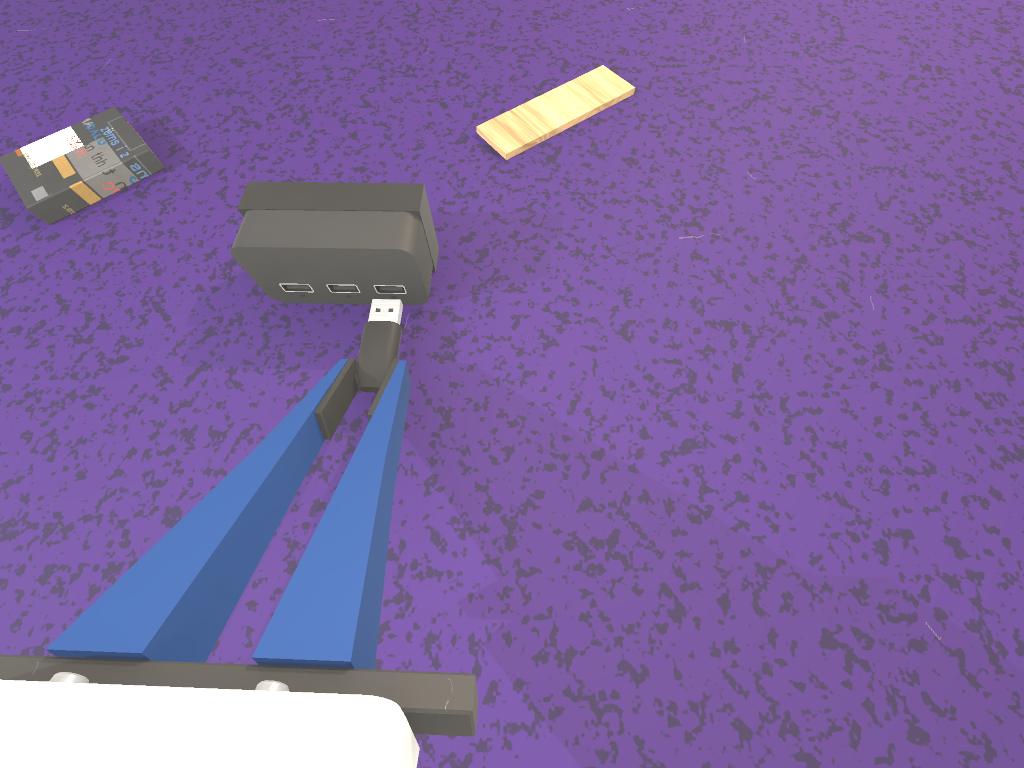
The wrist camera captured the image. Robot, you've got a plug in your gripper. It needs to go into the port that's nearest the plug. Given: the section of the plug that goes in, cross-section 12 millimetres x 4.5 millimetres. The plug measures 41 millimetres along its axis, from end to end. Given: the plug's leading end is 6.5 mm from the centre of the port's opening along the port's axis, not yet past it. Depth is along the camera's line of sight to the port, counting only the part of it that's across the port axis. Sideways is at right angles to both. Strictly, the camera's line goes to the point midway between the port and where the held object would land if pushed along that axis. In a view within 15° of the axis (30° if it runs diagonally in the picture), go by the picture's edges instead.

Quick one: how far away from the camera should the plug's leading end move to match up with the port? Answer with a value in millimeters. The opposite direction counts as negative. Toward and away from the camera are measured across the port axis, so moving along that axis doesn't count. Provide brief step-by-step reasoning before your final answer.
Tip at (388, 302), port at (390, 289)
Gap along the axis ≈ 6.5 mm
Pushed straight in, it lands at (390, 289)
Its miss has a component of 0.0 px away from the camera
Scale that way ≈ 1.35 px/mm
Offset = 0.0 / 1.35 = 0.0 mm
=> 0.0
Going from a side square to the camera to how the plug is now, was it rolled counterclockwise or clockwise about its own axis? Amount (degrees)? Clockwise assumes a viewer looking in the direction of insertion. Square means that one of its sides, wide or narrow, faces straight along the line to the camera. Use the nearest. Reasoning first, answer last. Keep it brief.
Across its tip, its midline runs from (374, 301) to (402, 302)
Square to the camera, that would run from (373, 298) to (402, 305)
So it's rolled about 21° counterclockwise
=> 21° counterclockwise
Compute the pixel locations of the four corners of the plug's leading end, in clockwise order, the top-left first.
(372, 298), (400, 299), (403, 305), (375, 304)
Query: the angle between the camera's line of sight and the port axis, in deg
55
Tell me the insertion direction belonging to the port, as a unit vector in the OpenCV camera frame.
[0.03, -0.91, 0.40]
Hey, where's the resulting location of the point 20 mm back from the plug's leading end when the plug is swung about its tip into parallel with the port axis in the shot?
(380, 343)
